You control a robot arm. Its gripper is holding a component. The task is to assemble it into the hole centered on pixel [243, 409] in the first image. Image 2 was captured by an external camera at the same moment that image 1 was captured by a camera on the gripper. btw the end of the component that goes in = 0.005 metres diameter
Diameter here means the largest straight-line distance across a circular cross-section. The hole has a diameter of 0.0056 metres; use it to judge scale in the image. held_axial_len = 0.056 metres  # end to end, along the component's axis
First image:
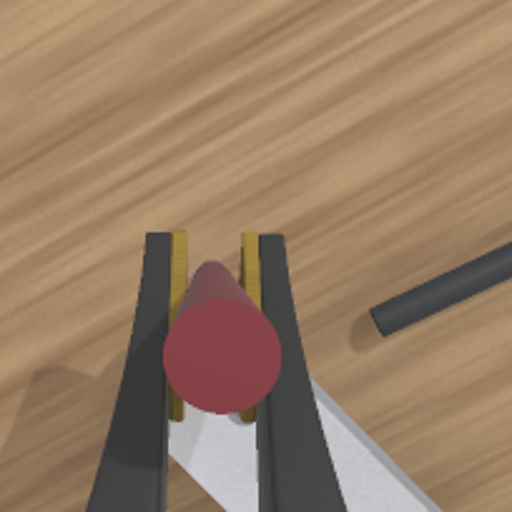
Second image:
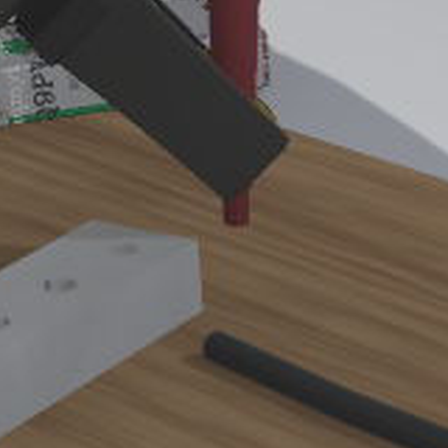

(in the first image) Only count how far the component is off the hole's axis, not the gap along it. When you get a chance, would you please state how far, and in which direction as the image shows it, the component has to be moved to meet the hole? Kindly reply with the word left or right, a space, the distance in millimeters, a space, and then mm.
right 2.3 mm

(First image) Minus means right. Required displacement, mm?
-2.3 mm

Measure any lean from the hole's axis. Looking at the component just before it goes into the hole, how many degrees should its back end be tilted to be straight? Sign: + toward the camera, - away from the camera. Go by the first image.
-3°

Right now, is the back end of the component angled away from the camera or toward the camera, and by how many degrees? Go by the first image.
Toward the camera, 3 degrees

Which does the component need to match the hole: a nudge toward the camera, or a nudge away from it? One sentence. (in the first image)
It needs a nudge away from the camera.

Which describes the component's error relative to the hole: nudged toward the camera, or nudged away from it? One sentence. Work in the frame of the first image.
It's nudged toward the camera.

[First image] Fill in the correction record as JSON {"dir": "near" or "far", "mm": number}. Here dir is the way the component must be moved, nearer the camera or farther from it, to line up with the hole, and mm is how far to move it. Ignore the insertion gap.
{"dir": "far", "mm": 23.1}
